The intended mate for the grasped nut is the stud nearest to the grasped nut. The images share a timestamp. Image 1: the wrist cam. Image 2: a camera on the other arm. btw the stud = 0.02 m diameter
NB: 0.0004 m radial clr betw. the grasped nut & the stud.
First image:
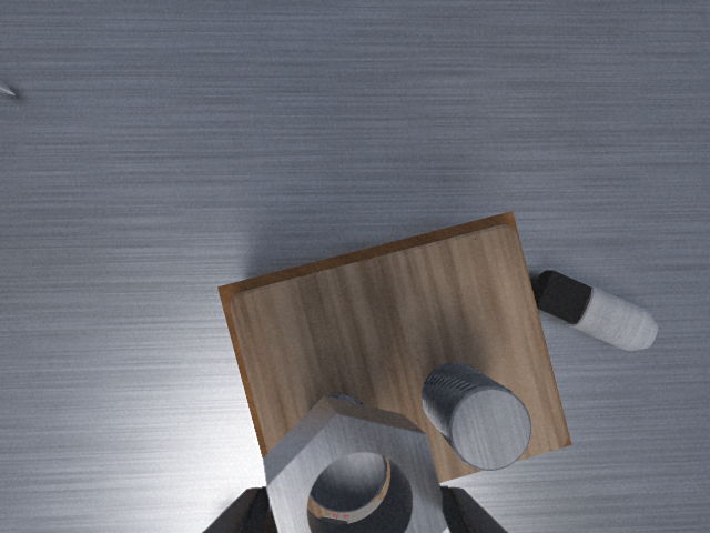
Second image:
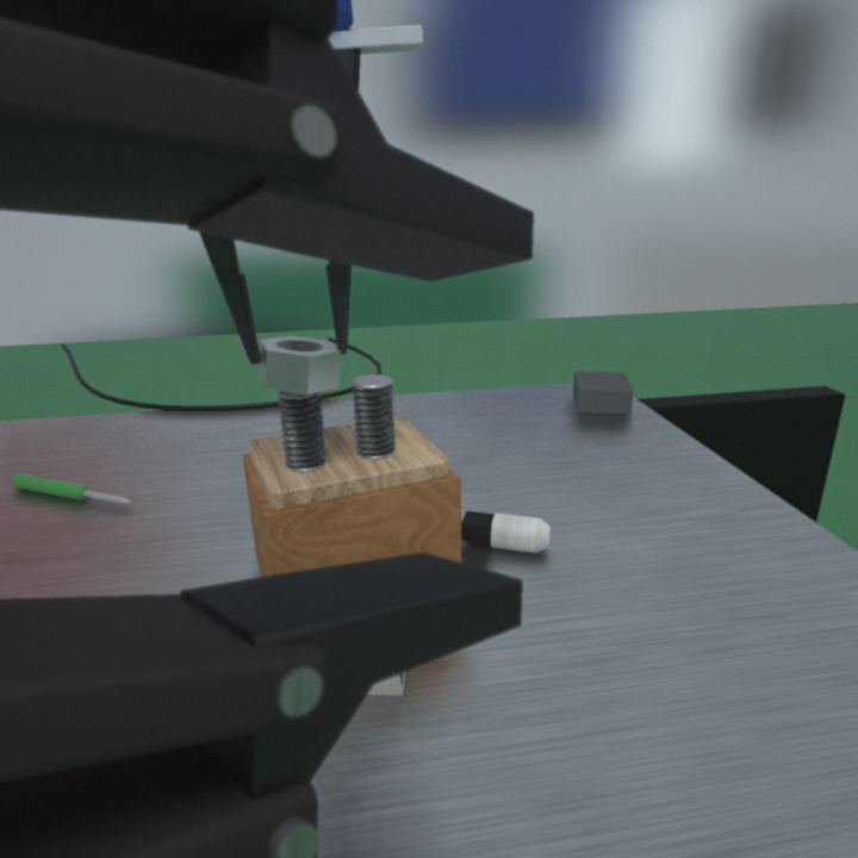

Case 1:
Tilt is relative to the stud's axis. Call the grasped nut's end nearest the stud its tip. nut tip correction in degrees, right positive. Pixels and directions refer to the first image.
7.6

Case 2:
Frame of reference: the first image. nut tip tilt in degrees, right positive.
-7.6
